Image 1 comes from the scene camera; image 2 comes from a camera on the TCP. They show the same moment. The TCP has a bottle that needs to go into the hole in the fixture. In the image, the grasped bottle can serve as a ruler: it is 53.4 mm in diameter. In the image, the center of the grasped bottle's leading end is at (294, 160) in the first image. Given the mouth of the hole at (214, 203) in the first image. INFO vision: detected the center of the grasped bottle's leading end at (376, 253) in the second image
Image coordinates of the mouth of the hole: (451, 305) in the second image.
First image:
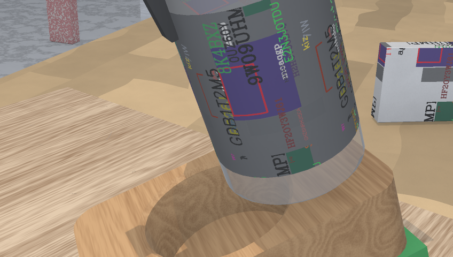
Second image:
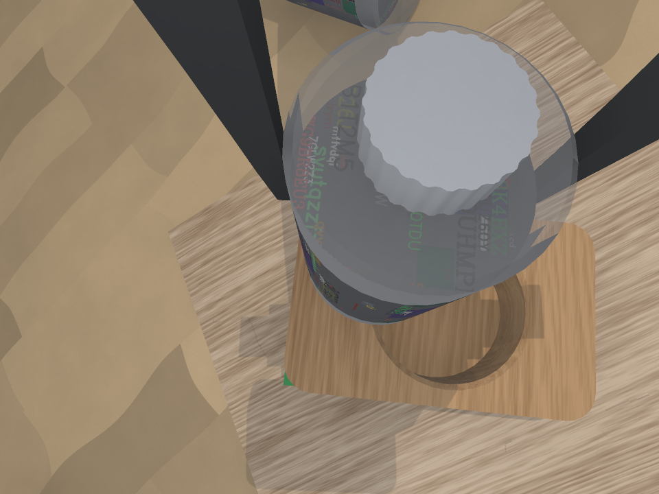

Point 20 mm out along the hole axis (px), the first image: (198, 163)
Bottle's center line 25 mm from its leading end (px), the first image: (278, 105)
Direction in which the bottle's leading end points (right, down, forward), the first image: [0.29, 0.81, 0.51]
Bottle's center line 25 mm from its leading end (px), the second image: (385, 237)
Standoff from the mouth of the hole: 12.6 mm
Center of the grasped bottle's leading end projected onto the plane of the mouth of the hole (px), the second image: (373, 259)
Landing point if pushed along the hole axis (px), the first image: (302, 186)

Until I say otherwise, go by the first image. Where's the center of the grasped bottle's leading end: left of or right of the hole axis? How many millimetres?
34.7 mm right

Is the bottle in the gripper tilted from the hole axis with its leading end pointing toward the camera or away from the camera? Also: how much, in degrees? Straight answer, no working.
2.3 degrees away

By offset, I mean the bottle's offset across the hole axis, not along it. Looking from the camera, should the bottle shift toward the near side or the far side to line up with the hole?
Far side

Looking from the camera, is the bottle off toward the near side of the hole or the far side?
Near side

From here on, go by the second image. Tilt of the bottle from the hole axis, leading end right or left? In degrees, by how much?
0.5 degrees left

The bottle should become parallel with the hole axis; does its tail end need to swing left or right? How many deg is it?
0.5 degrees left
